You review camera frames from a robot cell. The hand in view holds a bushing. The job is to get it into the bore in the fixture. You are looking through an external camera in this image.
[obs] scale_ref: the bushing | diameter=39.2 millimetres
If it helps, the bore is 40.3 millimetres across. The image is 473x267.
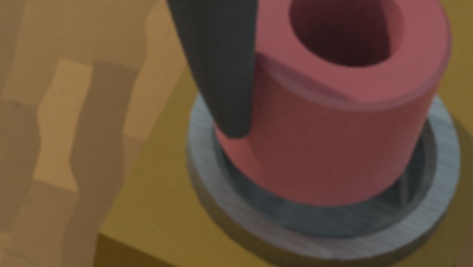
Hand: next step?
Swing the bushing's rear end 2° toward the camera, pivoting on its leading end. Move the bushing 3 mm right. Then guide it straight in.
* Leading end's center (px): (313, 121)
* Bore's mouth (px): (324, 141)
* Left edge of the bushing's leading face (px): (216, 91)
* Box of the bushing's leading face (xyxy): [213, 42, 413, 205]
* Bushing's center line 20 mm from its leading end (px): (334, 59)
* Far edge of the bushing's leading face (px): (334, 47)
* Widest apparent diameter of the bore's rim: 208 px
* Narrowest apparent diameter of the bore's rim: 167 px
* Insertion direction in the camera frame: [-0.02, 0.61, 0.79]
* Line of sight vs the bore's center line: 35°
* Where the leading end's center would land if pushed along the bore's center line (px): (308, 138)
